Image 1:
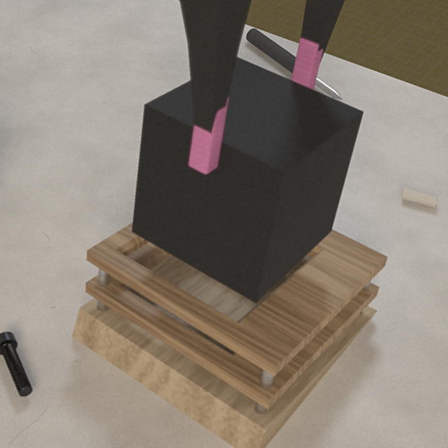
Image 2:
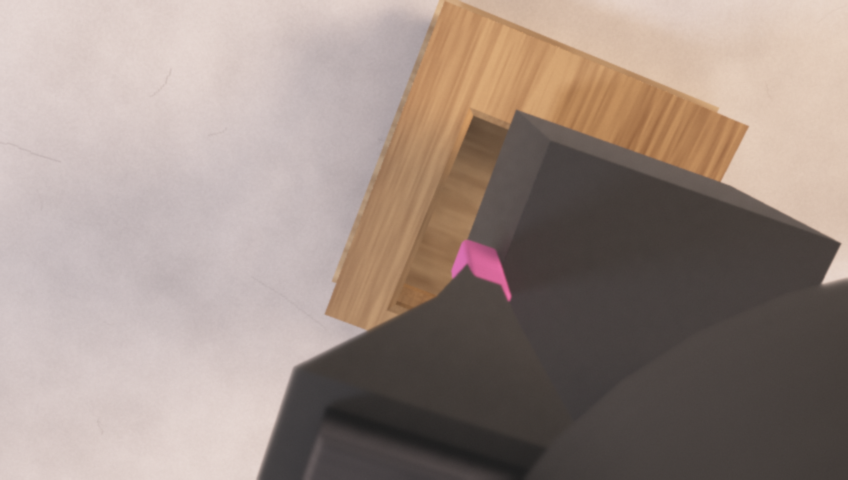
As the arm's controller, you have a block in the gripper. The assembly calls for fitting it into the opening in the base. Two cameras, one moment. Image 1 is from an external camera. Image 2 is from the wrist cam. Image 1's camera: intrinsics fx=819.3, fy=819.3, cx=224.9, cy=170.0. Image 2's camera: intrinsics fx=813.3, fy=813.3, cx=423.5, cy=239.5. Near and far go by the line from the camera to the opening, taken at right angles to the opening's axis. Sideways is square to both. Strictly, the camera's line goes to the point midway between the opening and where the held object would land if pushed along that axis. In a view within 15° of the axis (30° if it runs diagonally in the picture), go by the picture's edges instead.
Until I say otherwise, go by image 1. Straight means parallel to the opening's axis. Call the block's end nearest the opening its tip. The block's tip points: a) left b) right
a
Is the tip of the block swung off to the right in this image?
No.
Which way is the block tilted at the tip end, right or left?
Left
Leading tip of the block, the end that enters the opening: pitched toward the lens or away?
Away
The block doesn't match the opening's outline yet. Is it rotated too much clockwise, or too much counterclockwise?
It's rotated too much counterclockwise.
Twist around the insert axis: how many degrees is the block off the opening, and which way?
2°, counterclockwise
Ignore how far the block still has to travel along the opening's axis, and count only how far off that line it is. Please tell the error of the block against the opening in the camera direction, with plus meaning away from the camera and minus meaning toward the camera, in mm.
-12.1 mm
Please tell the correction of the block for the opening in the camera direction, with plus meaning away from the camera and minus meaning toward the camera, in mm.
+12.1 mm
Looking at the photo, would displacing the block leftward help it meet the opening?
Yes
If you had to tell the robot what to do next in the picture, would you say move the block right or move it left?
I'd say move it left.
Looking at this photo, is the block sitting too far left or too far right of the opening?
It's sitting too far right.
